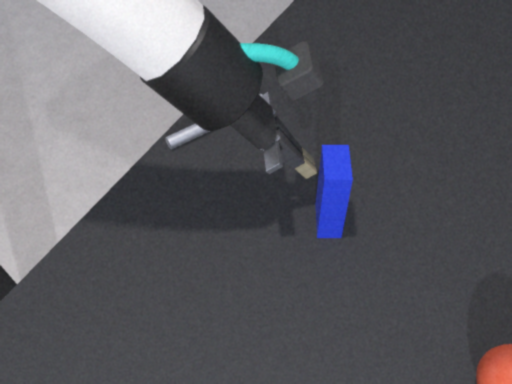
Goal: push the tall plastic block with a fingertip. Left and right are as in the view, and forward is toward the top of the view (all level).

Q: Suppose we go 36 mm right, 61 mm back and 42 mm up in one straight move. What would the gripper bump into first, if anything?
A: The tall plastic block
